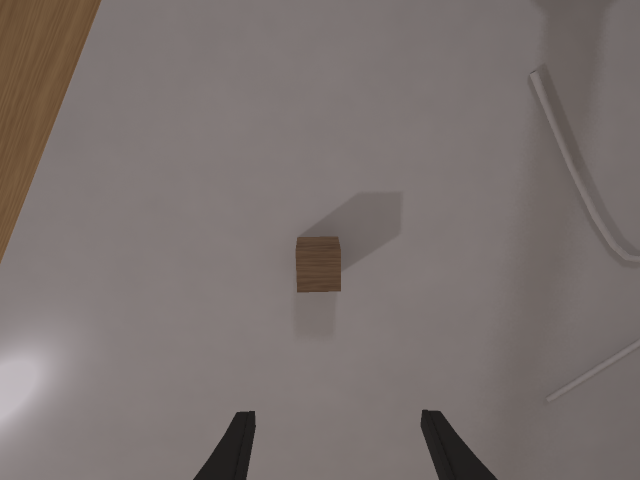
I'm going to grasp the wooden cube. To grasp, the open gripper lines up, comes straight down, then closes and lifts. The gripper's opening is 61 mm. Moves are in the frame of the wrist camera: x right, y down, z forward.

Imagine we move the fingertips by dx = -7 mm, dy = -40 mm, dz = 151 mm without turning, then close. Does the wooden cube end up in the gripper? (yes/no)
no

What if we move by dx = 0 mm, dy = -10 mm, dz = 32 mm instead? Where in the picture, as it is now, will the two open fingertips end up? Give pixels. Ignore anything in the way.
[267, 363] and [401, 362]

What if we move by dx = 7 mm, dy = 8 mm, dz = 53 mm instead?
[286, 385] and [406, 384]

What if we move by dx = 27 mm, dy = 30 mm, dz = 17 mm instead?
[328, 473] and [475, 471]

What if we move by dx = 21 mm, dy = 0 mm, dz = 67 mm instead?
[315, 360] and [427, 360]
